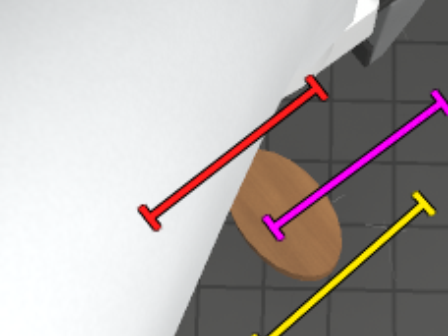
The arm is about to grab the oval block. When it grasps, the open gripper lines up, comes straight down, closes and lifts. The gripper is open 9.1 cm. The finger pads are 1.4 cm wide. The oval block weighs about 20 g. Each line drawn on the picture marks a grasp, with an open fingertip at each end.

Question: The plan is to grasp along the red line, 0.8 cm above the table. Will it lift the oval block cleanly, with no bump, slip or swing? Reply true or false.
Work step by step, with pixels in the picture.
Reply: Open fingertips: (149, 217) and (316, 87)
Way in: clear.
The fingers overlap it by 1.1 cm from their tips.
They meet a corner or a slope.
That's too steep for friction to hold.
Answer: false
